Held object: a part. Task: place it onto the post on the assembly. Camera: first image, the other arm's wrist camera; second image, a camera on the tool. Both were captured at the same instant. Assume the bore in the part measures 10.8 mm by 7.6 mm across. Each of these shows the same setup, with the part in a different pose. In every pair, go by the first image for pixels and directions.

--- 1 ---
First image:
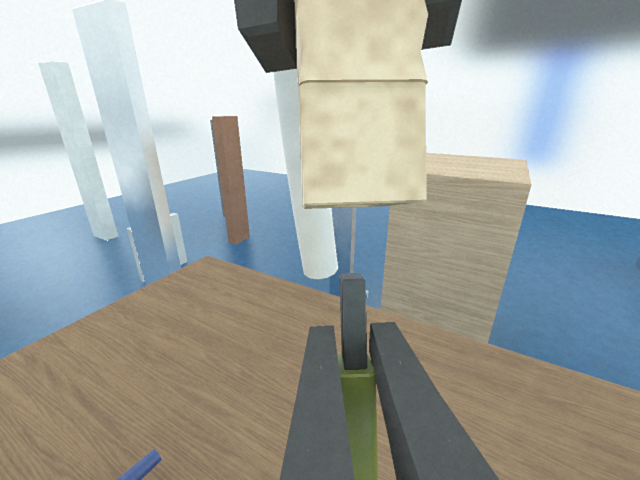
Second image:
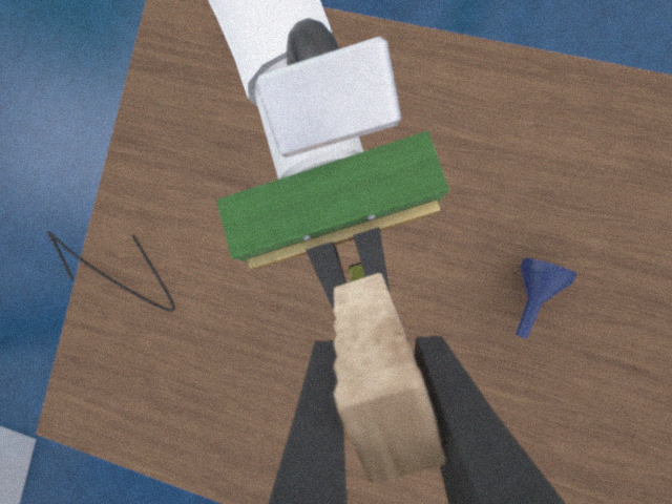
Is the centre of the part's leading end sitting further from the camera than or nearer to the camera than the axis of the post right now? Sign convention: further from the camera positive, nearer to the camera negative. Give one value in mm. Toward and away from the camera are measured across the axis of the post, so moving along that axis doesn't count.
-34.4
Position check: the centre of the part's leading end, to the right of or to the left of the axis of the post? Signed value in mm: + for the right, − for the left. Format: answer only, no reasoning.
1.1
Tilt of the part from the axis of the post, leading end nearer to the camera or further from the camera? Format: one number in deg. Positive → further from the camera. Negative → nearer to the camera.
0
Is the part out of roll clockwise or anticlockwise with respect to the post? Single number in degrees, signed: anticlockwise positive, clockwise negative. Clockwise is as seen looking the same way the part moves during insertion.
4
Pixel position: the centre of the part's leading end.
[354, 205]
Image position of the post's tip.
[351, 275]
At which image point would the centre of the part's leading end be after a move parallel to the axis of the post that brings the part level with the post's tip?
[357, 311]

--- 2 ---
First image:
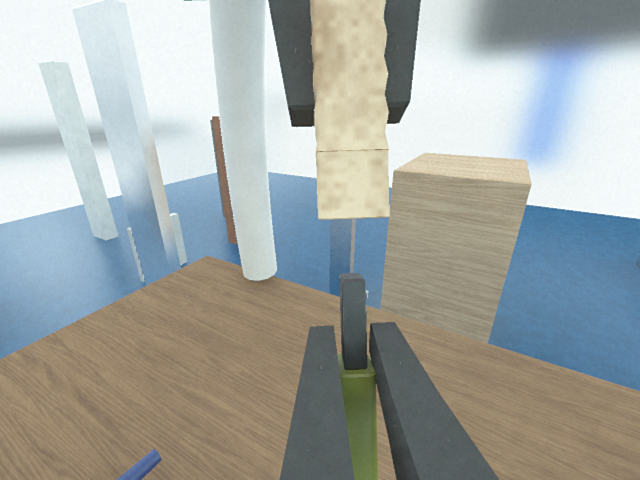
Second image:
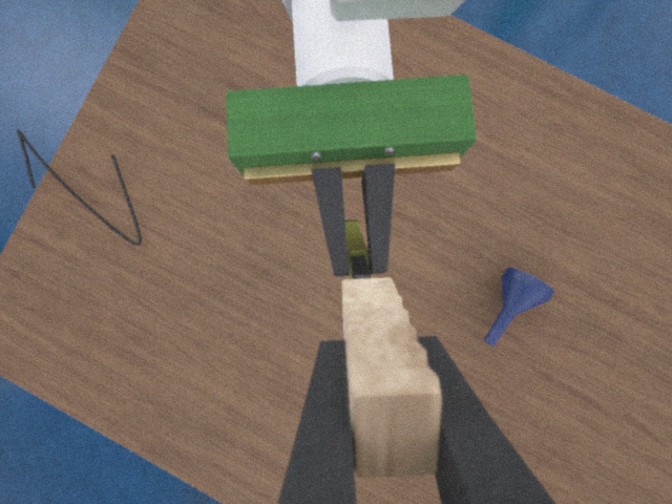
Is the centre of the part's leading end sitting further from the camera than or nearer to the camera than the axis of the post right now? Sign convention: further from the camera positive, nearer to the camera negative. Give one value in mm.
0.0
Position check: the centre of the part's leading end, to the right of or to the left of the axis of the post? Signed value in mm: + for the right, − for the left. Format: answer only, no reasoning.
0.0
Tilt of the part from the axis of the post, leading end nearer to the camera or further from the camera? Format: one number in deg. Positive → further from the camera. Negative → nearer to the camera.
0
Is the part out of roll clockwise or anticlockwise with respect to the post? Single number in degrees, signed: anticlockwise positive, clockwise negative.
0
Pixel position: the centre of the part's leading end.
[350, 218]
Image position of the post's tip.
[351, 275]
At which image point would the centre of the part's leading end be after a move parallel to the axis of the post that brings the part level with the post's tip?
[351, 275]

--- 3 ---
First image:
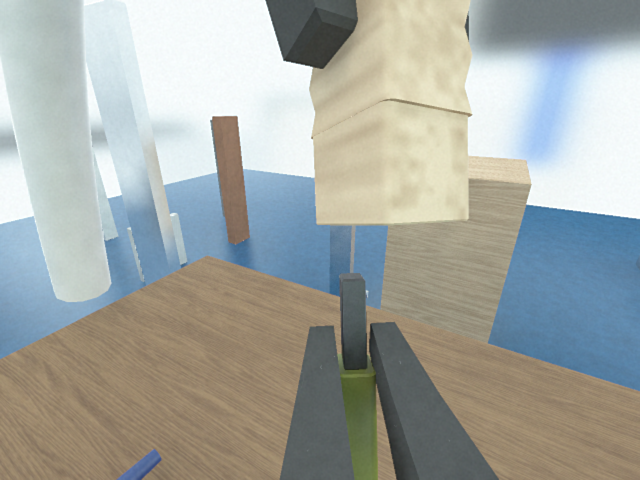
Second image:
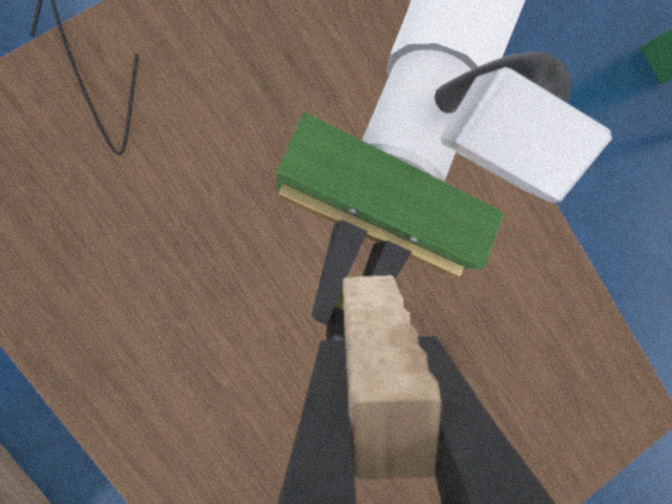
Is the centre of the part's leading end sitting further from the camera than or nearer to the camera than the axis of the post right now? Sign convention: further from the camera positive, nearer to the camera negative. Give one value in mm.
-32.6
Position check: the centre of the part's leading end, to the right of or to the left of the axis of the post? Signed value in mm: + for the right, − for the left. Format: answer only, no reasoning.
8.1
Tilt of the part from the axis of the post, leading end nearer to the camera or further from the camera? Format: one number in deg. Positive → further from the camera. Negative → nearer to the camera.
0
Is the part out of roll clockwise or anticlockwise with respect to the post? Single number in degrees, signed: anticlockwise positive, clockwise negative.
29
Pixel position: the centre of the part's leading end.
[386, 223]
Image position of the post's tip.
[351, 275]
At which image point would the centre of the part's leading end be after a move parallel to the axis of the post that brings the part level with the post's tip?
[387, 309]

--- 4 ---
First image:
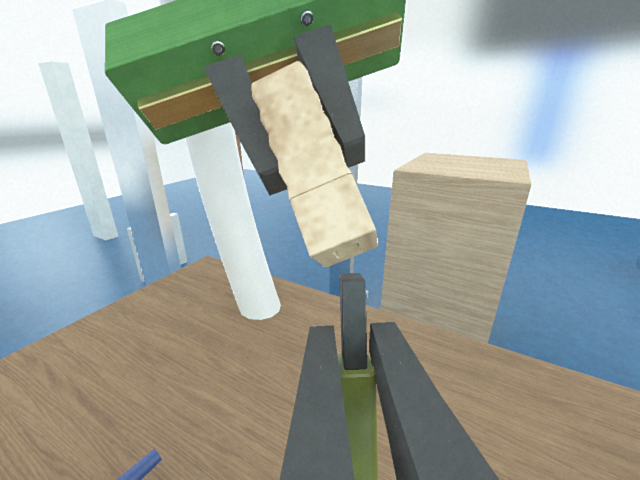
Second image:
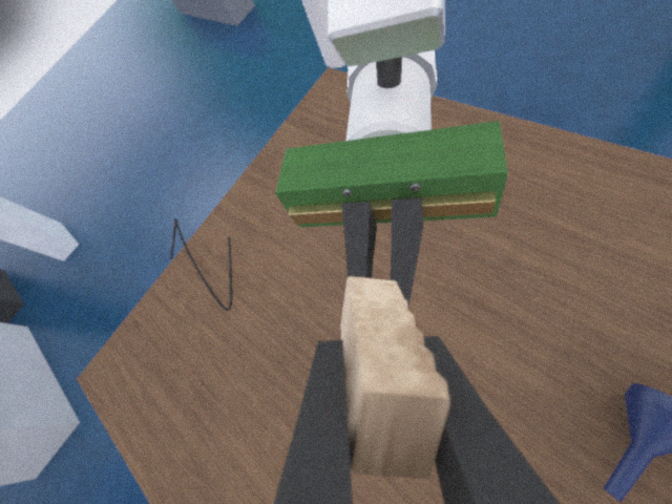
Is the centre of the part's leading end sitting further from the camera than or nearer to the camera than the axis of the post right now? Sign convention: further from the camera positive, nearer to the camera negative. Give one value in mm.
-1.3
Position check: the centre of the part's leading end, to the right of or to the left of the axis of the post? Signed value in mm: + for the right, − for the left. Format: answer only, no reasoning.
-1.0
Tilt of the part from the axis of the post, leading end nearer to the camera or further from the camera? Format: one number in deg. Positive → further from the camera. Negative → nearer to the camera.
-20
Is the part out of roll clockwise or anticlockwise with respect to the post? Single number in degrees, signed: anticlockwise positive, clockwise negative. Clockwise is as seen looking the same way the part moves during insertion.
-9
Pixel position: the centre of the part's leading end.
[347, 251]
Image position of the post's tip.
[351, 275]
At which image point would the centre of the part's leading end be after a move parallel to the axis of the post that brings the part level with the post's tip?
[348, 276]
